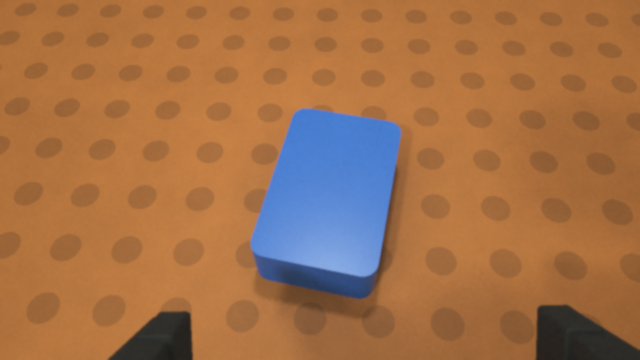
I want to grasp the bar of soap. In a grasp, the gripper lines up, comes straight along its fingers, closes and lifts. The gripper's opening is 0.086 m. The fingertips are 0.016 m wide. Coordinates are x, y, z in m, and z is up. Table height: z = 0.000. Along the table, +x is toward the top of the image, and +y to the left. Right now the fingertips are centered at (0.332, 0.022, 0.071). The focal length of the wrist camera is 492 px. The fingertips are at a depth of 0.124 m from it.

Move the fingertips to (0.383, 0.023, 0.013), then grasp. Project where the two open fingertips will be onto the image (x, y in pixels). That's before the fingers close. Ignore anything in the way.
(239, 260) and (450, 257)

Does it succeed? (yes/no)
yes

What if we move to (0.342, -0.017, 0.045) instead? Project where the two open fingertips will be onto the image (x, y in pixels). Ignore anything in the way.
(343, 339) and (626, 334)

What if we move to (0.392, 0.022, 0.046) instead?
(232, 199) and (470, 195)
